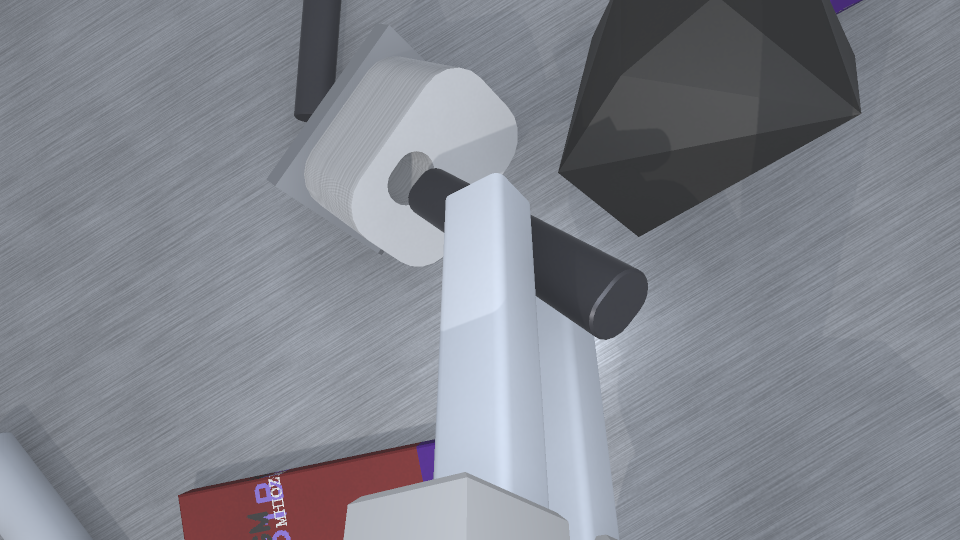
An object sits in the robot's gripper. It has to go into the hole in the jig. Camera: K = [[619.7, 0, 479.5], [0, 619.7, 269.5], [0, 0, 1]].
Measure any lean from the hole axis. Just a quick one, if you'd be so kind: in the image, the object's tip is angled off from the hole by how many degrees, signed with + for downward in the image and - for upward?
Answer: -2°
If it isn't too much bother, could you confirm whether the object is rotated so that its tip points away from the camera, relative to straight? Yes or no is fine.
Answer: Yes
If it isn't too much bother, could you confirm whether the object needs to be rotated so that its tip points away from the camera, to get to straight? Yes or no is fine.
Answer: No
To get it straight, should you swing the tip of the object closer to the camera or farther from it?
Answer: closer
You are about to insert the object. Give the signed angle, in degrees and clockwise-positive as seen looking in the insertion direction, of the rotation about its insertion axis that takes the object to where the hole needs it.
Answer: -2°
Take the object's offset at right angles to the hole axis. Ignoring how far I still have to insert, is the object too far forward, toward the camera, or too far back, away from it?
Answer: It's too far back.
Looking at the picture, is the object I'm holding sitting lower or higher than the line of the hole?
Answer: lower
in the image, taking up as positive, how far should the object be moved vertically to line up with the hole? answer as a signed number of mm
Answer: +0.9 mm
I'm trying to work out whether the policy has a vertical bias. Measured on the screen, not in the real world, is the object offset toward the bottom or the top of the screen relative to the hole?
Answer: Bottom
